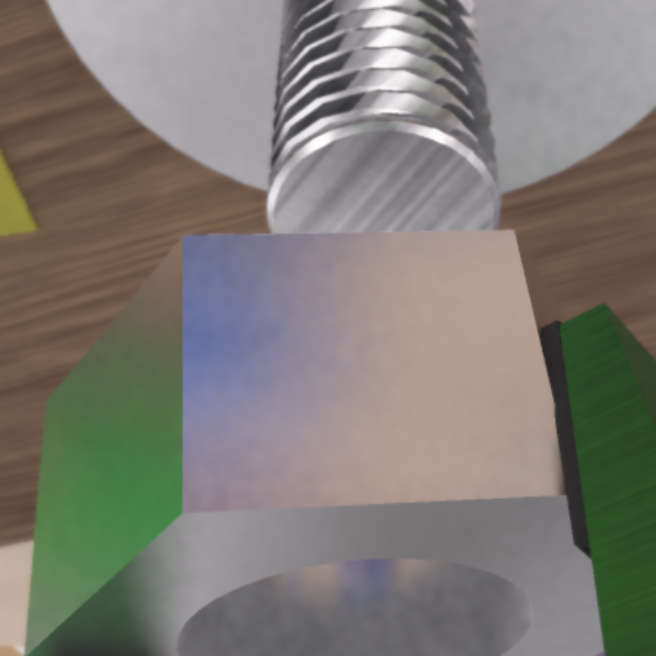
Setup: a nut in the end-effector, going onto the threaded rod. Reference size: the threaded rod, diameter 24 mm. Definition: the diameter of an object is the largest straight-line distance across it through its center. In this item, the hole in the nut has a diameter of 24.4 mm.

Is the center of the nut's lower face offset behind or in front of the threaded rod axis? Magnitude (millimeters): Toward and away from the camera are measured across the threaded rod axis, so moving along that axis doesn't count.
5 mm in front

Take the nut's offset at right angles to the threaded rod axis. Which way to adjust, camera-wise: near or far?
Far.

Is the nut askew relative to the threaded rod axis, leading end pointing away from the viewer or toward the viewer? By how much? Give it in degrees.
8° toward

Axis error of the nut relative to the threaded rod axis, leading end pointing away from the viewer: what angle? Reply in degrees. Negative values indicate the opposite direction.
-8

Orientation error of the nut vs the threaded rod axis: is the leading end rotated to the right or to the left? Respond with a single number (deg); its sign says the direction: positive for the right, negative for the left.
-5

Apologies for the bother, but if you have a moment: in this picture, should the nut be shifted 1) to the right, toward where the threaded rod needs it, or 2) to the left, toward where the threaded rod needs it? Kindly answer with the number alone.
1

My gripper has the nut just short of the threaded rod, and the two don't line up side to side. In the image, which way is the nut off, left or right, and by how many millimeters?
Left, 5 mm
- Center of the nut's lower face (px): (332, 389)
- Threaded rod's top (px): (383, 220)
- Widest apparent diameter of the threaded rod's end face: 220 px
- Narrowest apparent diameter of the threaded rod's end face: 168 px
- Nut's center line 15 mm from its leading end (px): (349, 564)
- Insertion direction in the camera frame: [-0.01, -0.68, 0.73]
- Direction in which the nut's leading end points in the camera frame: [-0.10, -0.78, 0.62]
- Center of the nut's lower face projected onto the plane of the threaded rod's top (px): (336, 182)
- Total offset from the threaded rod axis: 7 mm
